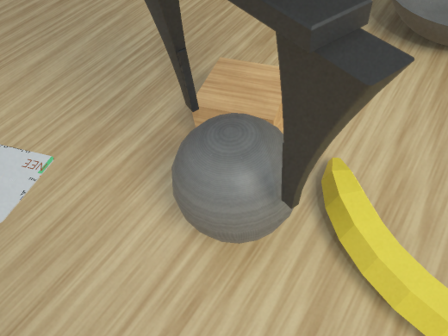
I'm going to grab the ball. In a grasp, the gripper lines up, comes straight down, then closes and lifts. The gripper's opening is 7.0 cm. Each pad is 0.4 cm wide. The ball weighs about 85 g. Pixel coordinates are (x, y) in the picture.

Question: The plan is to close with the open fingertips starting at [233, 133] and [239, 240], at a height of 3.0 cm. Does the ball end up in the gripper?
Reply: Yes
